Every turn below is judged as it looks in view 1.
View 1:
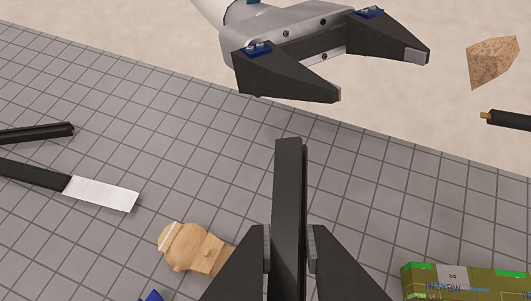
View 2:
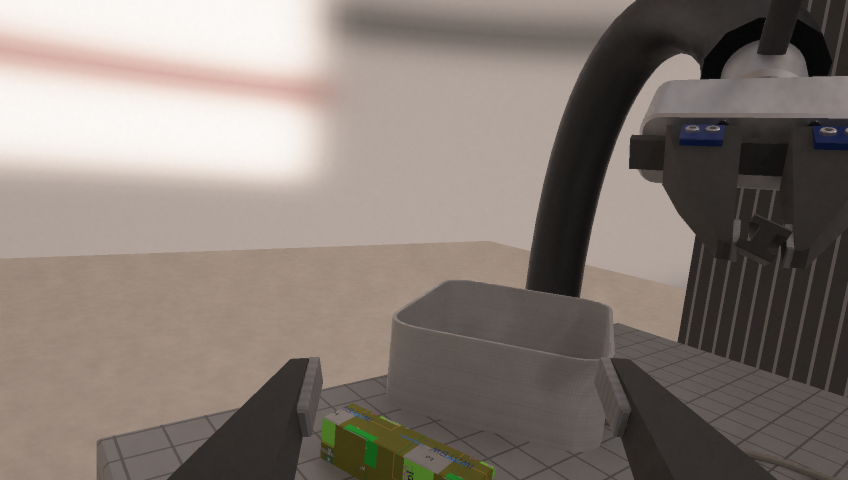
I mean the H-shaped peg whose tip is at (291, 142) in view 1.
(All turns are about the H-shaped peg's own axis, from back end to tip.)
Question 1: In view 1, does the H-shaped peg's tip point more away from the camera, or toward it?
away
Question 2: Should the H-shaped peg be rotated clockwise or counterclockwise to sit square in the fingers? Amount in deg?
clockwise, 23°
